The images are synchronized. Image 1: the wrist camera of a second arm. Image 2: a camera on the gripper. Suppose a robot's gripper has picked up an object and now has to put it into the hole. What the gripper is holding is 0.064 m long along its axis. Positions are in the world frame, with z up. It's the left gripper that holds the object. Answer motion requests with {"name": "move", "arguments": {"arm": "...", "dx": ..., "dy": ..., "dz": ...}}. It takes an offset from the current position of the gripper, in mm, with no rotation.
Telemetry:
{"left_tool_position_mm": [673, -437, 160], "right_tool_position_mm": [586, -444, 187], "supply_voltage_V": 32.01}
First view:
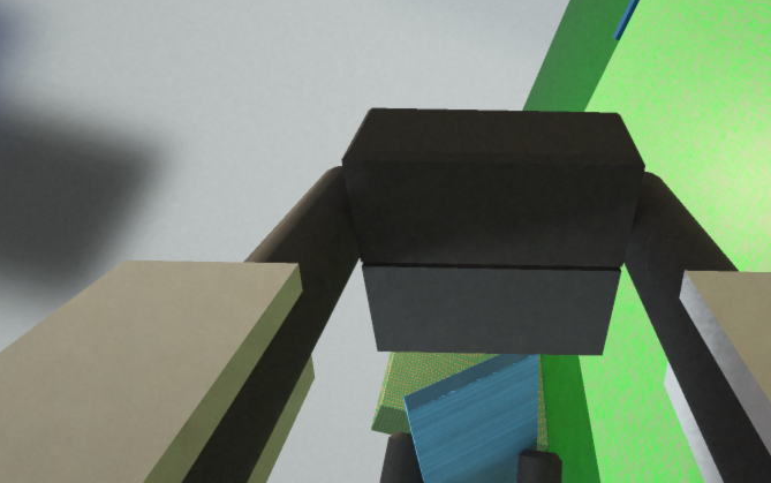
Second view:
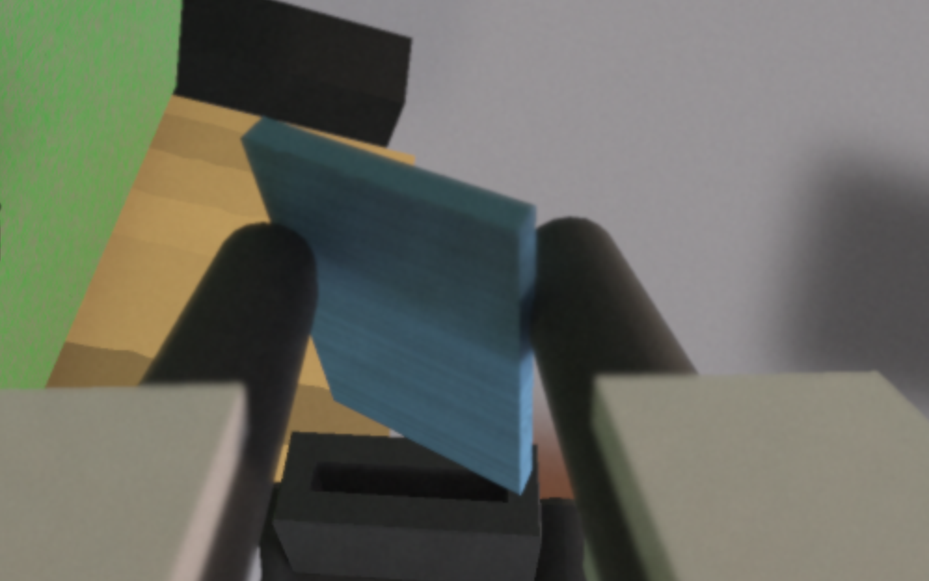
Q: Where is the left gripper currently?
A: [673, -437, 160]

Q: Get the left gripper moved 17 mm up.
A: {"name": "move", "arguments": {"arm": "left", "dx": 0, "dy": 0, "dz": 17}}
